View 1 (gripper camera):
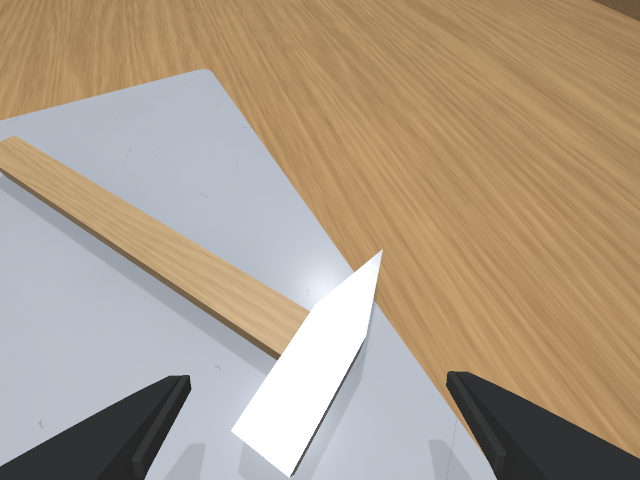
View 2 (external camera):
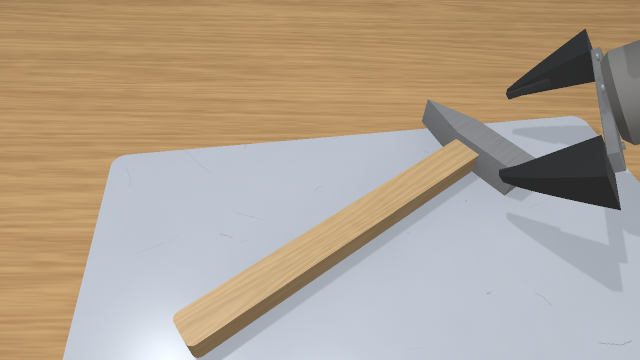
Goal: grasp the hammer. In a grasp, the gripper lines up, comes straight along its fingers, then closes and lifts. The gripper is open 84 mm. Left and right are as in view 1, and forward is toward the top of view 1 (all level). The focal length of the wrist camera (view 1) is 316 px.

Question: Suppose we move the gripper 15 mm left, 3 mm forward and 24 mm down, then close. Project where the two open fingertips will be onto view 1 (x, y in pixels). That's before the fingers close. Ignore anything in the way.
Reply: (175, 385) and (387, 382)

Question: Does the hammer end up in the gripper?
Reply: Yes
